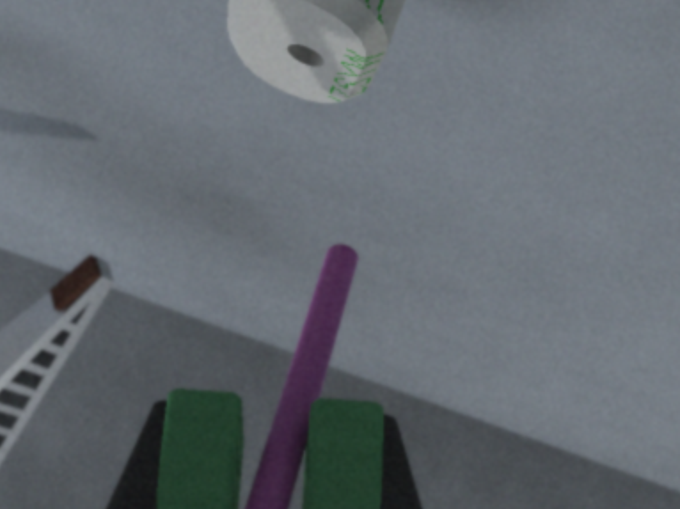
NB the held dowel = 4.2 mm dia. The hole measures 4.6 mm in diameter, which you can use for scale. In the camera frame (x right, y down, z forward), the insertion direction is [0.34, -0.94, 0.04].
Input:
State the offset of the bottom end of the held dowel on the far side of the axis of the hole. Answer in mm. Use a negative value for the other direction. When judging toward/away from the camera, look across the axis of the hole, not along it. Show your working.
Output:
Leading end at (342, 255), hole at (305, 55)
Gap along the axis ≈ 18.0 mm
Pushed straight in, it lands at (390, 124)
Its miss has a component of 31.3 px to the far side
Scale that way ≈ 3.33 px/mm
Offset = 31.3 / 3.33 = 9.4 mm
Final answer: 9.4

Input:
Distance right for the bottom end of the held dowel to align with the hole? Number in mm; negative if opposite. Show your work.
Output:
Leading end at (342, 255), hole at (305, 55)
Gap along the axis ≈ 18.0 mm
Pushed straight in, it lands at (390, 124)
Its miss has a component of 103.4 px right
Scale that way ≈ 8.27 px/mm
Offset = 103.4 / 8.27 = 12.5 mm
Final answer: -12.5

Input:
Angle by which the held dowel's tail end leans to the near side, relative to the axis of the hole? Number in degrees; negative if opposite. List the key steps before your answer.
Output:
If it were straight, the held dowel would be seen about 77° from end-on
It's seen about 41° from end-on
Its tail end leans 77 - 41 = 36° to the near side, so its leading end points to the far side
Final answer: 36

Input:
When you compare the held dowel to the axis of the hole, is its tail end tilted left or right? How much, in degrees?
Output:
0°
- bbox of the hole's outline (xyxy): [287, 44, 324, 66]
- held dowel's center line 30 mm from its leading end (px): (288, 437)
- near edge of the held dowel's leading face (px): (347, 243)
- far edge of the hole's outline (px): (303, 63)
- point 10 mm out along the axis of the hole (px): (275, 135)
